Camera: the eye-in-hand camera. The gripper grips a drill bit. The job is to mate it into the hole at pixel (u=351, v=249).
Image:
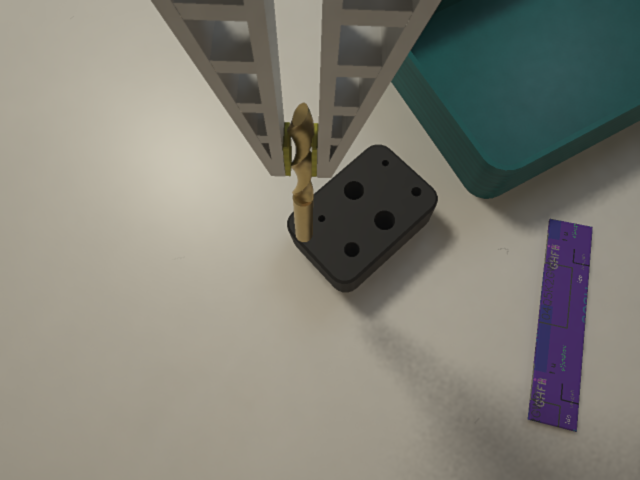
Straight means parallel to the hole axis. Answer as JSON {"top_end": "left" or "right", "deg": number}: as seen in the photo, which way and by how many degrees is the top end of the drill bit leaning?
{"top_end": "right", "deg": 5.9}
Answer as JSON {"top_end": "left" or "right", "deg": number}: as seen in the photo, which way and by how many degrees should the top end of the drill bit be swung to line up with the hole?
{"top_end": "left", "deg": 5.9}
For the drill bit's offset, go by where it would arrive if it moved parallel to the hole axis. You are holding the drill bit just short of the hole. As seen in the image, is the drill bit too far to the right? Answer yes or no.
No
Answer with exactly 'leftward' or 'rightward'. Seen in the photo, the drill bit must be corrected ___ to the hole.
rightward
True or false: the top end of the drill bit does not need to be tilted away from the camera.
True
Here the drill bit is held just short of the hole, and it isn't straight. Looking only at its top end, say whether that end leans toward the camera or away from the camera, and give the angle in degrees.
Away from the camera, 1.8°
